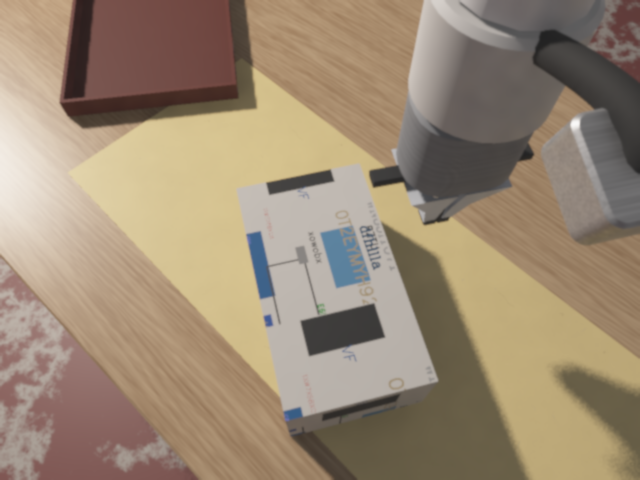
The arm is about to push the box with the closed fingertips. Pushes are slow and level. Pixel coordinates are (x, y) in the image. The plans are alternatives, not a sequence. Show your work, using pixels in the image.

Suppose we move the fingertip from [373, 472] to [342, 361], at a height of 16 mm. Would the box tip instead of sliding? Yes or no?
Center of mass: [326, 292]
The push is 16 mm up, and the edge of the base is 91 mm past the center of mass.
Tipping takes table friction over about 5.7, and most tables have less.
Answer: No

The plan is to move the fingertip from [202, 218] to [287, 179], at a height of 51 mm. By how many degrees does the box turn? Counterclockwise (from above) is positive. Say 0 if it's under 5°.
Center of mass: [326, 292]
Looking along the push, its line passes 96 mm left of the center of mass.
Pushing on the left turns it clockwise.
Answer: -23

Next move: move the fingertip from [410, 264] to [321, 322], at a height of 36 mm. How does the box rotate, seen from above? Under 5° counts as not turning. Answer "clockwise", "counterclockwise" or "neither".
Center of mass: [326, 292]
Looking along the push, its line passes 19 mm left of the center of mass.
Pushing on the left turns it clockwise.
Answer: clockwise

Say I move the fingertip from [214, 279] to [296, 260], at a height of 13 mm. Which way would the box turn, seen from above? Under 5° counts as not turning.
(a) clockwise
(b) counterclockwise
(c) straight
Center of mass: [326, 292]
Looking along the push, its line passes 42 mm left of the center of mass.
Pushing on the left turns it clockwise.
Answer: a
